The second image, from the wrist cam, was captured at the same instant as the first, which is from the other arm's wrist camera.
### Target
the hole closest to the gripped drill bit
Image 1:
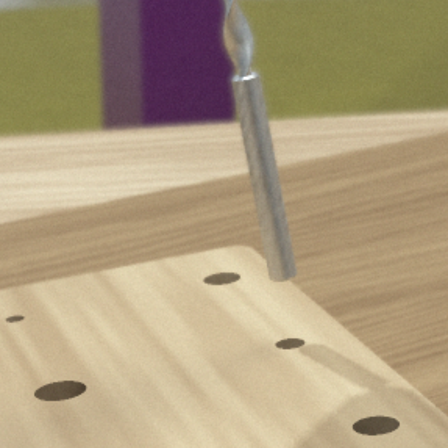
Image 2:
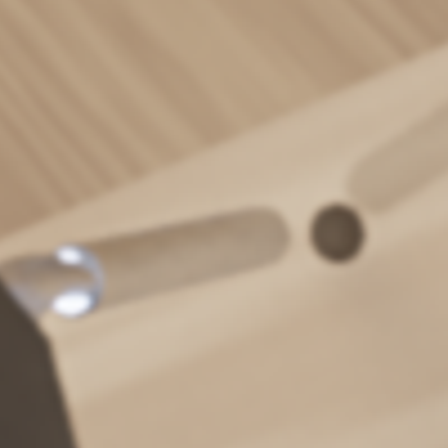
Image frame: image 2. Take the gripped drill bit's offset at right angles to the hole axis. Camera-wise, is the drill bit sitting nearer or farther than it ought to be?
farther

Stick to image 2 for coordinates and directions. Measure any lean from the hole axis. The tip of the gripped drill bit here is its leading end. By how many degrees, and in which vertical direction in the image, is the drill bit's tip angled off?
5.5° up

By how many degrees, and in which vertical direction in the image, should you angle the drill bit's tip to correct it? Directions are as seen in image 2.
5.5° down

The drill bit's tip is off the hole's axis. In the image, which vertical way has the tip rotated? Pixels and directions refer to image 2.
Up

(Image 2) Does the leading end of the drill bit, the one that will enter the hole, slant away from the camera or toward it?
toward

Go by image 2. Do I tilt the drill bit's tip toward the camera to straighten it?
No.

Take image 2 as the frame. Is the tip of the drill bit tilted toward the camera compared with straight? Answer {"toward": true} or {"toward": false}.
{"toward": true}
